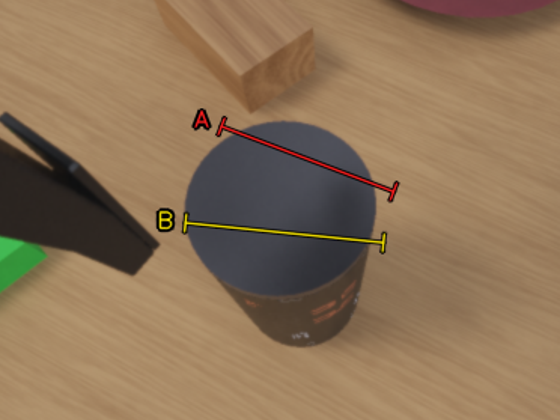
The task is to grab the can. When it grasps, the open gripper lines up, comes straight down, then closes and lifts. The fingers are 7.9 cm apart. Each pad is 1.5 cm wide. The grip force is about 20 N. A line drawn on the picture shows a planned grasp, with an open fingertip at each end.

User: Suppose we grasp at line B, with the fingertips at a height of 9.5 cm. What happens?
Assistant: It's held firmly, and lifts cleanly.
